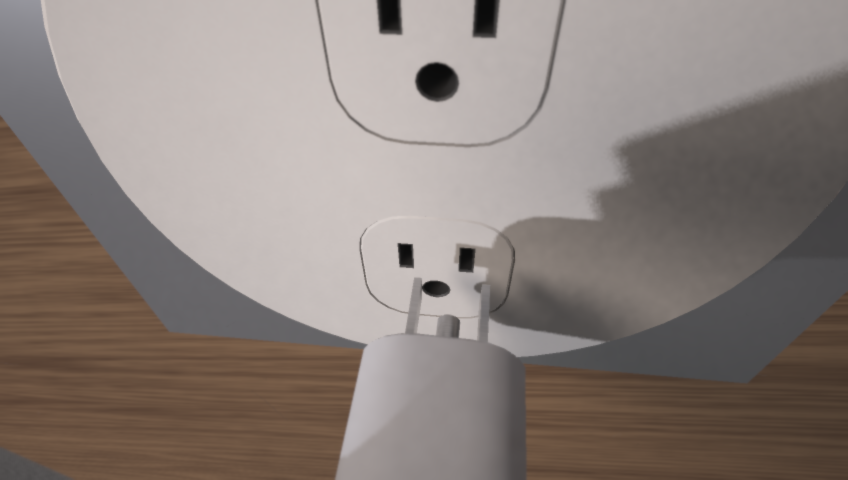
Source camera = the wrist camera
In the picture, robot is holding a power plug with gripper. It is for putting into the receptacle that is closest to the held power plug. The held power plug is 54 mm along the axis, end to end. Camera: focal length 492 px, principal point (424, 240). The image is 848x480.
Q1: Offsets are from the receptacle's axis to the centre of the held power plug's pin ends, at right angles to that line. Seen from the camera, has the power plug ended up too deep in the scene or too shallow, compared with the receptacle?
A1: Too shallow
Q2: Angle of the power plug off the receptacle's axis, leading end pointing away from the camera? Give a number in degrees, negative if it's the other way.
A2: -1.2
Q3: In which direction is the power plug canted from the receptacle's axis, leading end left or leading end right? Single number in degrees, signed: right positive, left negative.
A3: 0.8
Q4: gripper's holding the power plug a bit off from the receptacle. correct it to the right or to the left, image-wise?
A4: to the left
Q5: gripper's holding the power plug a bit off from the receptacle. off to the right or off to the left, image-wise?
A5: to the right
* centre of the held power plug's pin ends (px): (450, 303)
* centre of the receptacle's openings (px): (436, 273)
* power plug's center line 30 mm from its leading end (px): (434, 461)
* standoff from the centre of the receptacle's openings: 9 mm
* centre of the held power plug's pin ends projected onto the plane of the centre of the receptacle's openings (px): (453, 266)
